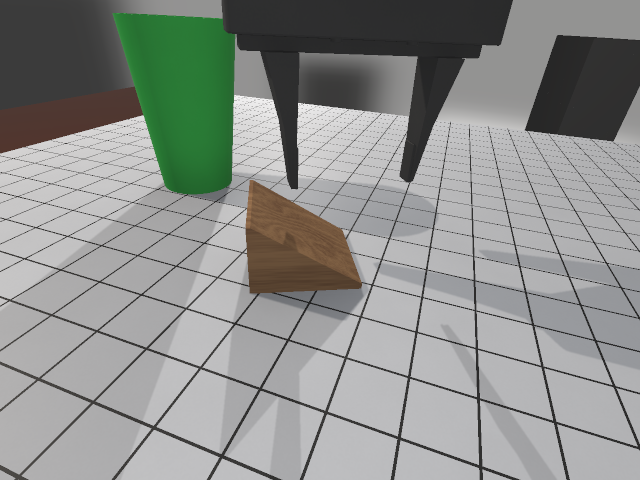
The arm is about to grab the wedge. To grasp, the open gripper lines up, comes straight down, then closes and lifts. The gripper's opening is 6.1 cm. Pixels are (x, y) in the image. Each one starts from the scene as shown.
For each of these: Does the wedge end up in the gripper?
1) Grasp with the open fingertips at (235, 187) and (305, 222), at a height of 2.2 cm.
No
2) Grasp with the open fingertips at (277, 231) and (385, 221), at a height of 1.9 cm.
No
